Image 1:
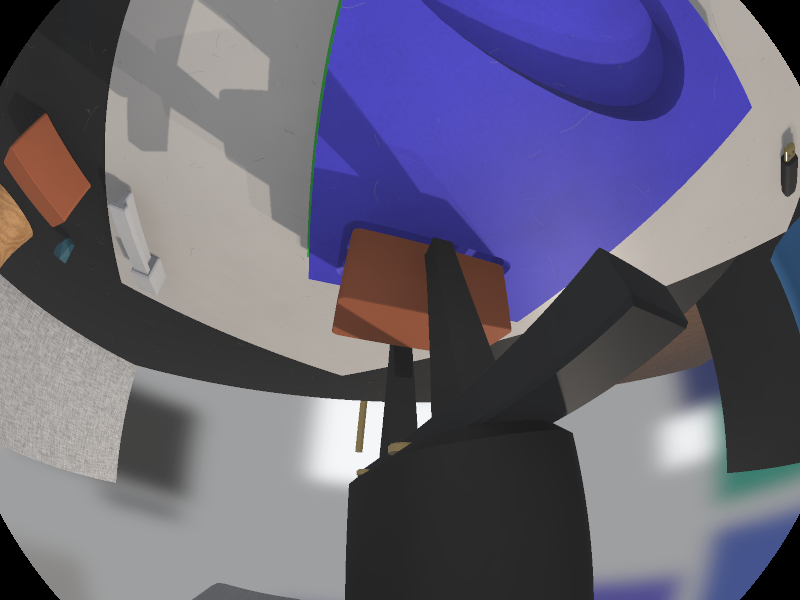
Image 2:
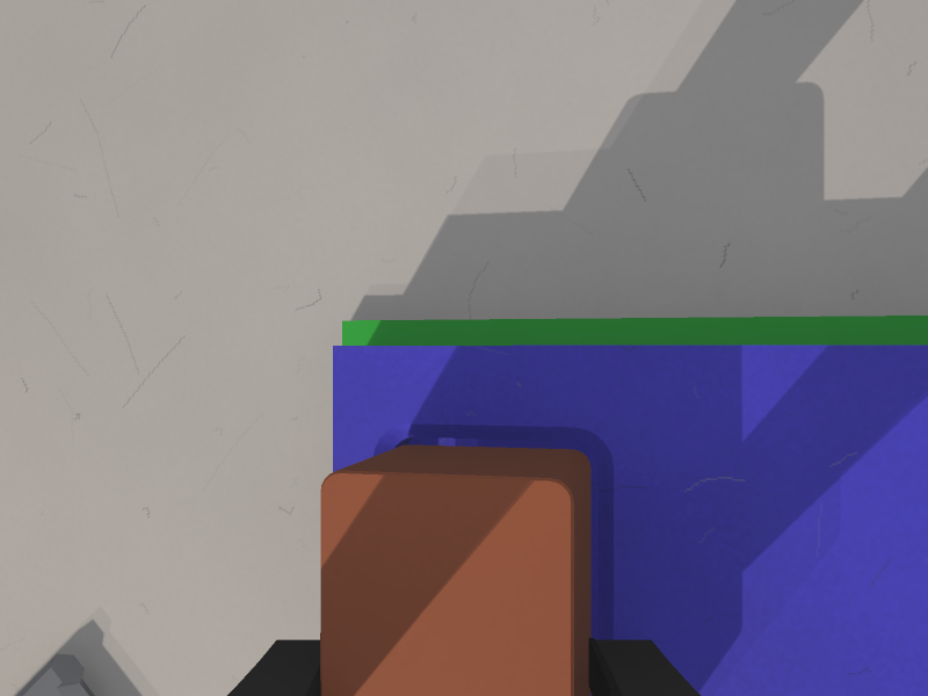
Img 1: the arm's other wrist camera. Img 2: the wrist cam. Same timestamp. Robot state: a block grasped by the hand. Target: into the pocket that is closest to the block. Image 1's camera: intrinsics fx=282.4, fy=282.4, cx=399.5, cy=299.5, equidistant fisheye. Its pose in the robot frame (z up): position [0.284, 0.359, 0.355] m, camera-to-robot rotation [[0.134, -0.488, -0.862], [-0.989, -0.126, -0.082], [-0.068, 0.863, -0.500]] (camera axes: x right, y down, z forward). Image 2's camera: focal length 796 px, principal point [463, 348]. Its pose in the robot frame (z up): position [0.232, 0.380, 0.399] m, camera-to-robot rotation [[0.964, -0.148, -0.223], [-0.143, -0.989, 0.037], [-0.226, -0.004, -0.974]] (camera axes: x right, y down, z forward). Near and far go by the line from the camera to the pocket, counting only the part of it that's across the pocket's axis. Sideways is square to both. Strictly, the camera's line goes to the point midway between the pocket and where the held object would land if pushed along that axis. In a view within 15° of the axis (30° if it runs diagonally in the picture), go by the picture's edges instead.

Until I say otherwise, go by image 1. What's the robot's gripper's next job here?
It's lined up and straight, so push it straight in.
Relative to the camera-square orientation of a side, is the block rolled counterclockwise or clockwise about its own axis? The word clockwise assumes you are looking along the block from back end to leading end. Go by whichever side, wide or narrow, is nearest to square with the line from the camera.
clockwise
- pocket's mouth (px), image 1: [421, 269]
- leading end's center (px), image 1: [421, 269]
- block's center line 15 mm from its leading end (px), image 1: [420, 307]
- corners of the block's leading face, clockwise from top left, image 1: [353, 226], [505, 265], [469, 301], [343, 274]
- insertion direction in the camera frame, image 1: [0.07, -0.86, 0.50]
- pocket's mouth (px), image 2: [489, 644]
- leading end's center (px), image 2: [488, 645]
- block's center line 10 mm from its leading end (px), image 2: [471, 676]
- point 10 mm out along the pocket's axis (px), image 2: [472, 675]
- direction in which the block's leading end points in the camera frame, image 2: [0.23, 0.00, 0.97]
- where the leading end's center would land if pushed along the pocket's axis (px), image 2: [488, 645]
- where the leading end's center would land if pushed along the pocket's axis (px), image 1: [421, 269]
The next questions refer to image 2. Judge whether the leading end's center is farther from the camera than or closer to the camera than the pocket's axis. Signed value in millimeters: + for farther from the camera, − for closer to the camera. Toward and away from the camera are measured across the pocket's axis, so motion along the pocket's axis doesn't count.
0
